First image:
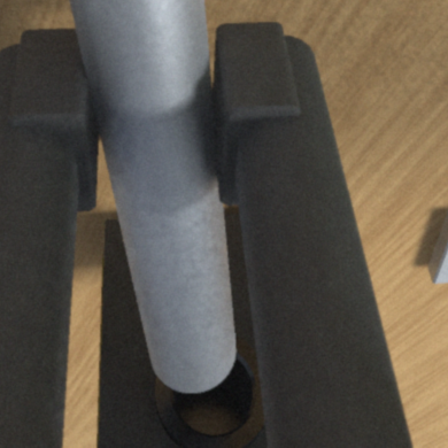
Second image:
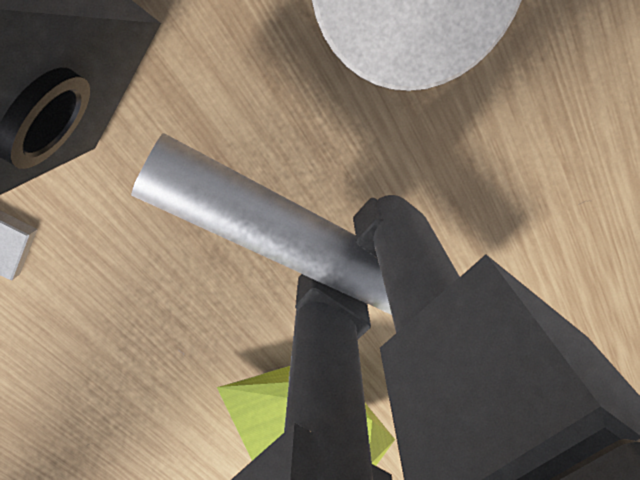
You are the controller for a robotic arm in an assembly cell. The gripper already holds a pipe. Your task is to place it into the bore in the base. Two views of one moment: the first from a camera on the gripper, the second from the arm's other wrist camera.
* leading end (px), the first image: (192, 349)

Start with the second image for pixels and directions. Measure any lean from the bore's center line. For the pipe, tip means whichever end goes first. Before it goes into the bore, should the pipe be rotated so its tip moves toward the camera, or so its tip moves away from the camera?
It should be rotated so its tip moves away from the camera.
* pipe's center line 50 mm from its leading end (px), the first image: (167, 186)
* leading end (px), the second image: (147, 164)
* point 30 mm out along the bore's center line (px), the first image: (218, 332)
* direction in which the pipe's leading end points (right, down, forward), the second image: [-0.83, -0.42, -0.36]
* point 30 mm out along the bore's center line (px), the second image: (166, 197)
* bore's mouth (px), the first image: (213, 388)
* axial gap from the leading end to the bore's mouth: 22 mm
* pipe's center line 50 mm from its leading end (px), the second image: (315, 247)
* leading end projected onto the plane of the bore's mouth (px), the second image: (62, 106)

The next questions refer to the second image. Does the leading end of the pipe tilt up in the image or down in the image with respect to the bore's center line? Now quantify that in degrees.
down, 8°

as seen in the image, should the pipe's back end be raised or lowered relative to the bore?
it should be lowered.
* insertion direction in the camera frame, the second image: [-0.79, -0.55, -0.28]
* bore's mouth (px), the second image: (53, 123)
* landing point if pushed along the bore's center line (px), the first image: (191, 388)

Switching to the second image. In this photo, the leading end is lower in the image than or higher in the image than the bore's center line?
higher

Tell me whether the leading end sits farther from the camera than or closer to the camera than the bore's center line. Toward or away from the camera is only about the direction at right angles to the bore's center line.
closer

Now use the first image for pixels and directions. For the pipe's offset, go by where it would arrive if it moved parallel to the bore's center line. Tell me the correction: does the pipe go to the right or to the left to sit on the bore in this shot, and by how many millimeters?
To the right, 5 millimeters

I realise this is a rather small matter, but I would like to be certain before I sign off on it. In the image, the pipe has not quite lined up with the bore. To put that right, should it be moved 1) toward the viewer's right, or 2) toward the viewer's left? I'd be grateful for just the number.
1
